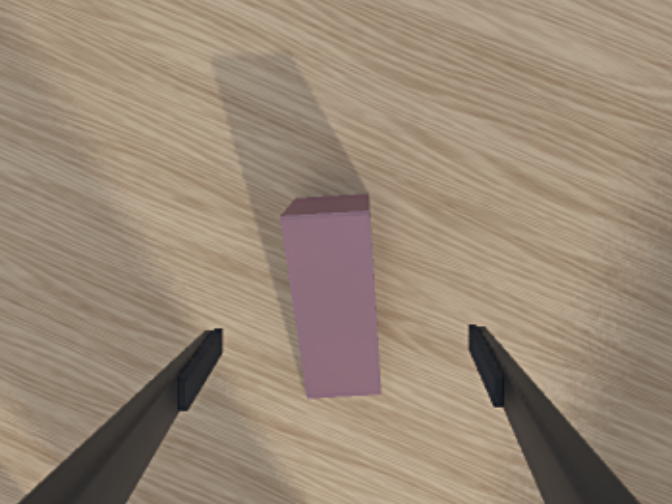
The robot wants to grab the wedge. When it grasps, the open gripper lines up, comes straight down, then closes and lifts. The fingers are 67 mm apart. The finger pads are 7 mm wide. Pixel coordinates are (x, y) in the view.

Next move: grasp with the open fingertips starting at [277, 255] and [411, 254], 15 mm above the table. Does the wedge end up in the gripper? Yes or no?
Yes
